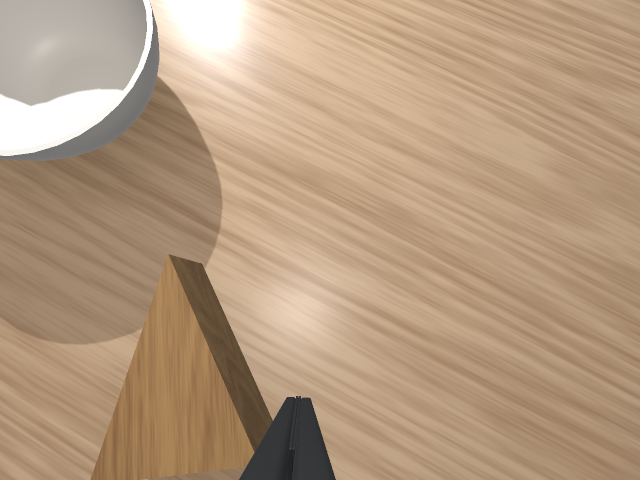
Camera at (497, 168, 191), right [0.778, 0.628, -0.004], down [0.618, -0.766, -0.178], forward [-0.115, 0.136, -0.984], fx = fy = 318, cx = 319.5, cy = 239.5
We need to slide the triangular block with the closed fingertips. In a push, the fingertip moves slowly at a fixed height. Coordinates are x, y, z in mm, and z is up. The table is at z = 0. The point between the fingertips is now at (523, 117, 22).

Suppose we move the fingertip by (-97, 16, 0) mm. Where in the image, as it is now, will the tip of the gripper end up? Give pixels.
(177, 262)

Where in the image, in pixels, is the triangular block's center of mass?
(192, 382)

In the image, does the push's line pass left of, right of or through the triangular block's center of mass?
Right of it

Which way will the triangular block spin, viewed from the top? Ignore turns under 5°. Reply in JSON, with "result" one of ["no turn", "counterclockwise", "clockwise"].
{"result": "counterclockwise"}

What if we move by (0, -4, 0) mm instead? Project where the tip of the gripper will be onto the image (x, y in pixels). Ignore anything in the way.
(293, 418)

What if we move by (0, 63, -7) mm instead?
(373, 309)
